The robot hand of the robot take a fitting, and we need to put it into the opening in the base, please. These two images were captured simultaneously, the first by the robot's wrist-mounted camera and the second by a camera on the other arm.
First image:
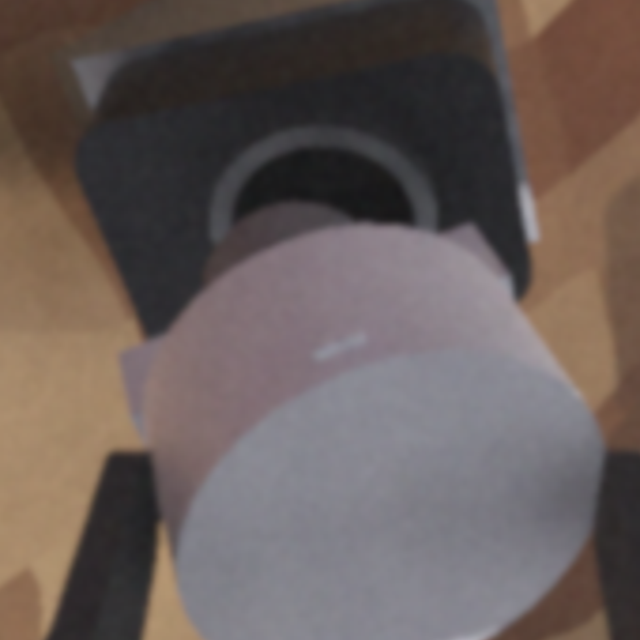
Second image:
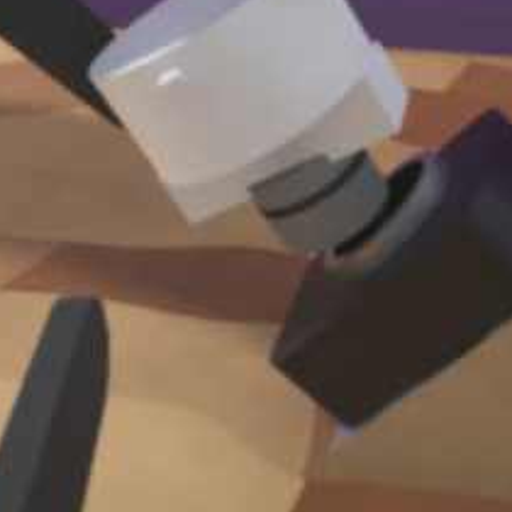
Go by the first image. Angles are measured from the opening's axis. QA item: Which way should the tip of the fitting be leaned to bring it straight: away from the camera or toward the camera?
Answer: The tip should be leaned 2.8° toward the camera.
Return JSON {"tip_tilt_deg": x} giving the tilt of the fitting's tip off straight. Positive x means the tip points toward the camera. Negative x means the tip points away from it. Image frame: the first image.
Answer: {"tip_tilt_deg": -2.8}
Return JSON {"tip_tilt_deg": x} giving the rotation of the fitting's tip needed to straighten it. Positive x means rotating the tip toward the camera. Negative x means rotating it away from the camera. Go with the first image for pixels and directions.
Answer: {"tip_tilt_deg": 2.8}
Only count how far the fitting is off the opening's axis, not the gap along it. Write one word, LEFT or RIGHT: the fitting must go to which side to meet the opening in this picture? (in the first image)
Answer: RIGHT
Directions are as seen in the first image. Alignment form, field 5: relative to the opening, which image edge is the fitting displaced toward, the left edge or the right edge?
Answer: Left edge
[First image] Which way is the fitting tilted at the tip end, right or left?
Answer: Left
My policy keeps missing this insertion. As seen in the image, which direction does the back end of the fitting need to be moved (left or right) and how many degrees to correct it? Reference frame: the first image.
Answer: Left, 16.9 degrees
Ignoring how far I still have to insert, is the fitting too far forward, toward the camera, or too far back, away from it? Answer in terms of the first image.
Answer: It's too far back.
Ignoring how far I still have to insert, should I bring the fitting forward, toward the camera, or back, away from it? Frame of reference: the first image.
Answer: I should bring it forward.
